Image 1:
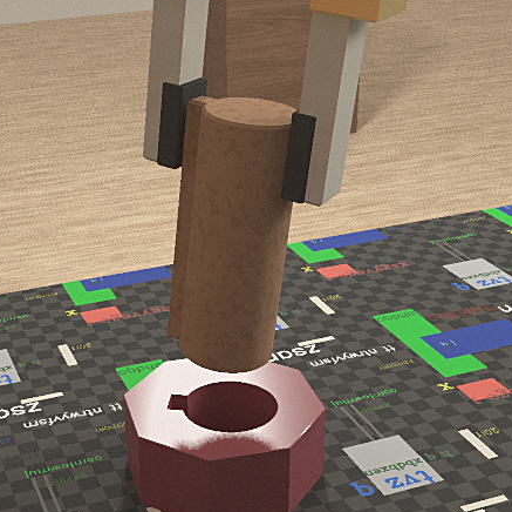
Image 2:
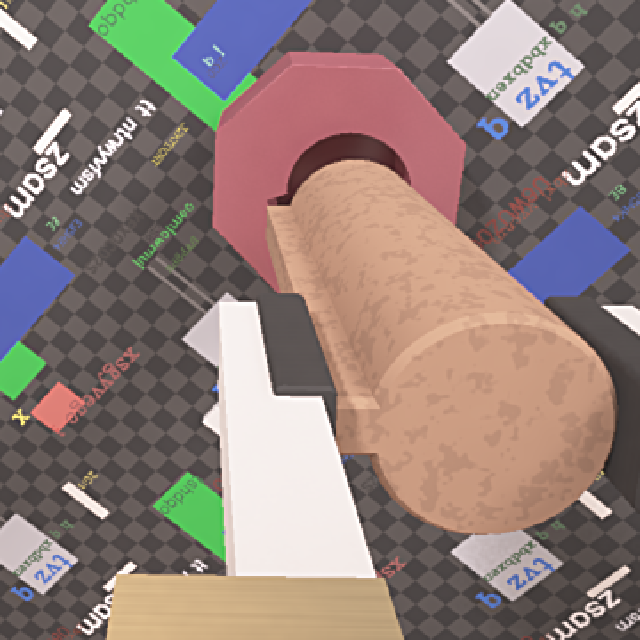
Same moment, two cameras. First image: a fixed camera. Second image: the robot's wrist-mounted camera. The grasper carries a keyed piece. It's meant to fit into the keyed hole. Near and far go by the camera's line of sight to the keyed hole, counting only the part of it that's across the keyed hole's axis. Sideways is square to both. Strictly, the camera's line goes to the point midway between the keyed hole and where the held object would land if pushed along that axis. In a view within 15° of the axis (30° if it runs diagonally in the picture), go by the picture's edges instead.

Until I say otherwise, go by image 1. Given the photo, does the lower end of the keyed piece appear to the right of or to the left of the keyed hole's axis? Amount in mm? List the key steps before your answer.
Tip at [225, 350], keyed hole at [230, 405]
Gap along the axis ≈ 26.3 mm
Pushed straight in, it lands at [225, 405]
Its miss has a component of 4.5 px left
Scale that way ≈ 2.35 px/mm
Offset = 4.5 / 2.35 = 1.9 mm
=> left, 1.9 mm
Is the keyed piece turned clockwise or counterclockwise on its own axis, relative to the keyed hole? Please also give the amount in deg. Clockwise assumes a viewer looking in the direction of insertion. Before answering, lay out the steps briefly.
Across its tip, its midline runs from [181, 335] to [270, 367]
Matched to the keyed hole, that would run from [175, 343] to [275, 358]
So it's rolled about 21° clockwise
=> clockwise, 21 degrees
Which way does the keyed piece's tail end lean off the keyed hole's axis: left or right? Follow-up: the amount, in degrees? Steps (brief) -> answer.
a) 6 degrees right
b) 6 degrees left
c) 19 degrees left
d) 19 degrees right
Tip at [225, 350]
50 mm back along its center line: [238, 239]
If it were straight, that would be at [224, 239]
The difference has a component of 13.6 px right
At about 2.55 px/mm, that's 13.6 / 2.55 = 5.3 mm
Its tail end leans asin(5.3 / 50) = 6° that way, so its tip points left
=> a
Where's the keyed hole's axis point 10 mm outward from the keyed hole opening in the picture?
[230, 385]
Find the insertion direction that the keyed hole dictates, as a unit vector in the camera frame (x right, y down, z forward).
[0.03, 0.90, 0.44]
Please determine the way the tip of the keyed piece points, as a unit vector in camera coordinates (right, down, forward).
[-0.08, 0.89, 0.44]
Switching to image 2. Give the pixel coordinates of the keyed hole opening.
[348, 192]
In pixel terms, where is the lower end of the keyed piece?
[351, 221]
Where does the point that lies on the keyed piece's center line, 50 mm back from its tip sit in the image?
[398, 291]
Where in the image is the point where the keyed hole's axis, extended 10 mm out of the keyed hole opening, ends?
[351, 202]
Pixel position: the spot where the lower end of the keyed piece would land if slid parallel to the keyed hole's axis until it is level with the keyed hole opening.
[342, 193]
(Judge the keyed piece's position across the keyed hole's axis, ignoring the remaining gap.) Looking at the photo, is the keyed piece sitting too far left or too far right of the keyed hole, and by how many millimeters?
Too far left, 2.0 mm
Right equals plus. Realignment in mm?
2.0 mm
